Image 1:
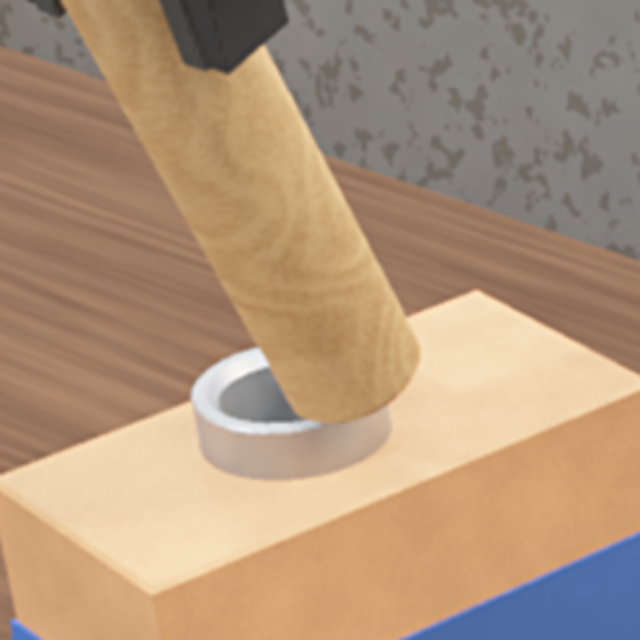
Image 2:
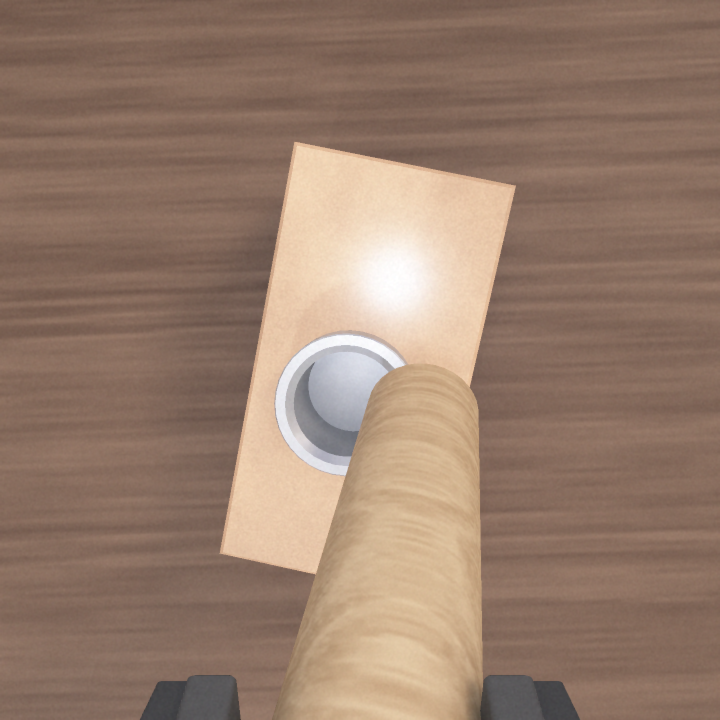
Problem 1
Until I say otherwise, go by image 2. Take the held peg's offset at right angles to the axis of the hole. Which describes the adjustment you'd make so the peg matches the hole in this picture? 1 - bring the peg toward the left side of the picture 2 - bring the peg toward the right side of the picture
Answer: 1
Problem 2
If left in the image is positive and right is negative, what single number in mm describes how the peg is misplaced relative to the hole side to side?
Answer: -19.8 mm
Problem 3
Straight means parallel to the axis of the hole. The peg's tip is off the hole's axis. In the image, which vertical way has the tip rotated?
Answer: Up
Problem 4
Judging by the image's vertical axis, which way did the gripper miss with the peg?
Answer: Up
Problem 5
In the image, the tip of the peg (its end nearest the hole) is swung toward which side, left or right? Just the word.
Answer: right
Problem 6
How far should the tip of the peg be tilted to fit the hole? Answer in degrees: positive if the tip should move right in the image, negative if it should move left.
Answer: -6°
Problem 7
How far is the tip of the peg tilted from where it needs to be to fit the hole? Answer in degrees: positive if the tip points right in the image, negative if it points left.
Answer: +6°
